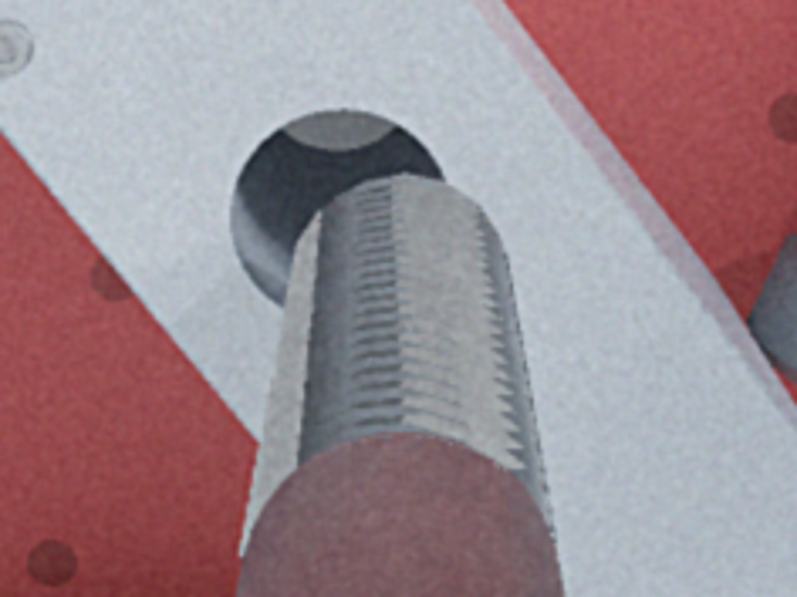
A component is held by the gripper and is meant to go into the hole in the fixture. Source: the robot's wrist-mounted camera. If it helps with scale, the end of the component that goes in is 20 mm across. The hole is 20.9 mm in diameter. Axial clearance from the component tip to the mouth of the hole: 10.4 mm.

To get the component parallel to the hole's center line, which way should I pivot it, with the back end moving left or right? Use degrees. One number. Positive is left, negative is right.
-2
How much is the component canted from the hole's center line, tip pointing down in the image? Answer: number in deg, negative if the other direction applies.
-1
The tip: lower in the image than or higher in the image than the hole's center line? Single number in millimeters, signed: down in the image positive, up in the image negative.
3
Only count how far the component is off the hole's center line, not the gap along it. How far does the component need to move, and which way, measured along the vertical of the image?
3 mm toward the top
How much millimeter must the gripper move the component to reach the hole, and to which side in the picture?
5 mm to the left
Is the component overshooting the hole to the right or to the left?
right
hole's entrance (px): [341, 217]
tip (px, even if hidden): [401, 279]
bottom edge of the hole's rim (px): [342, 324]
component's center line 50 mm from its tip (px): [401, 492]
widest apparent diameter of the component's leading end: 203 px
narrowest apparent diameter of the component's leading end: 193 px
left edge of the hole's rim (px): [229, 219]
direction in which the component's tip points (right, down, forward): [-0.02, -0.19, 0.98]
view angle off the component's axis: 16 deg
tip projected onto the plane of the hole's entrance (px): [398, 248]
